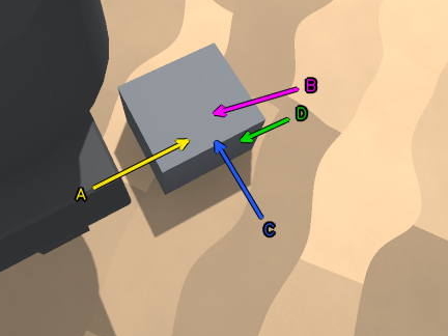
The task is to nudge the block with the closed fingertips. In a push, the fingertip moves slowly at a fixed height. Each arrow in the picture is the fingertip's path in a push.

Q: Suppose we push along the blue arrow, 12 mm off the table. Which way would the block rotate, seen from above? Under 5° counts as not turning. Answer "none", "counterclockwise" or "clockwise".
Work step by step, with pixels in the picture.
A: The push goes from (261, 217) to (216, 142).
In the picture, it goes mostly up.
The center of mass is at (189, 120). Projected to the push's height, it's at (189, 125).
The push's line passes right of the center of mass.
Pushing up, right of the center of mass, turns it counterclockwise.
Answer: counterclockwise
